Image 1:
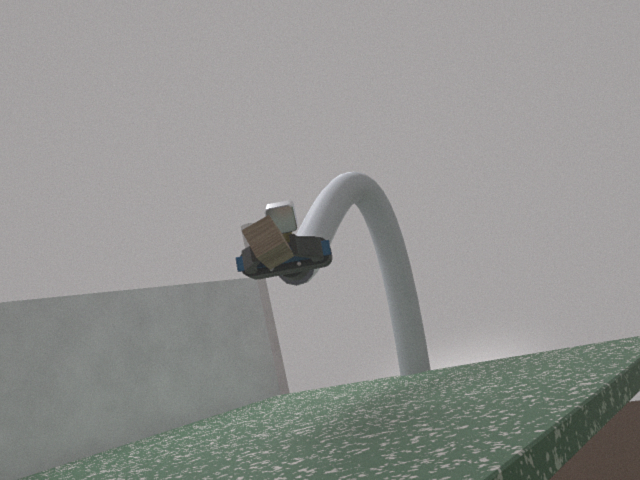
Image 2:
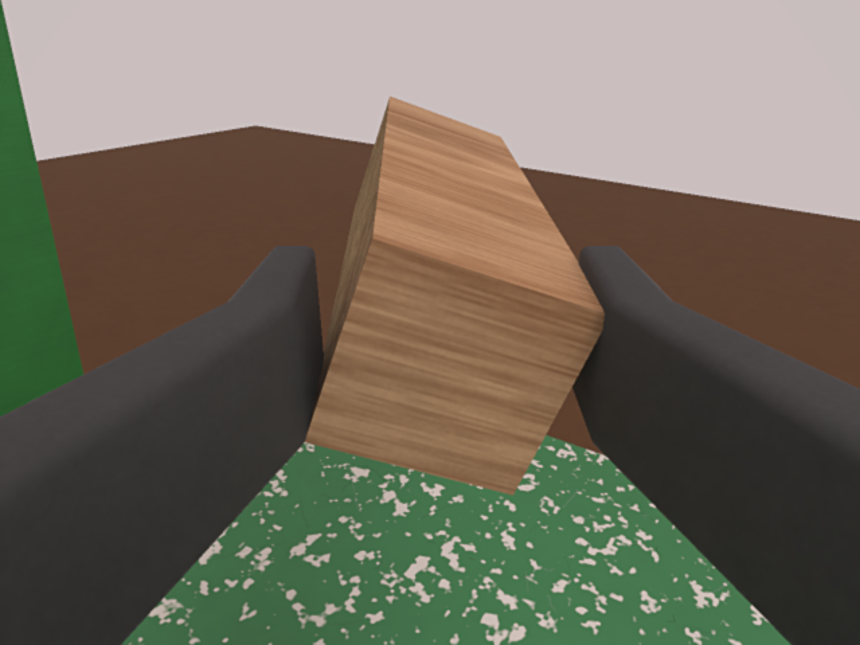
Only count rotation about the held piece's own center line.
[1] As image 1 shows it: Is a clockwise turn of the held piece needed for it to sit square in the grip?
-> Yes
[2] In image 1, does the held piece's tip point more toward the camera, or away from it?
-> Toward
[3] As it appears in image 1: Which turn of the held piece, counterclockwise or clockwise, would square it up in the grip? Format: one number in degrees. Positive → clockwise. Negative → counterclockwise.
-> +20
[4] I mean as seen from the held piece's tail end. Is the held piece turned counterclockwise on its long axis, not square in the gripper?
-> No
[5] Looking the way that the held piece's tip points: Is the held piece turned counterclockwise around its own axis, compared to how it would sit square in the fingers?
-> No
